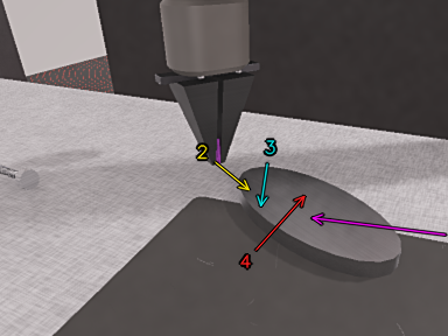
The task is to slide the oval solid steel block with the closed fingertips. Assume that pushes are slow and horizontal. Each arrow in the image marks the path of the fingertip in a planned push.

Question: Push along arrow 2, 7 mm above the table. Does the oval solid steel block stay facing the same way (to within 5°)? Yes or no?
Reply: Yes
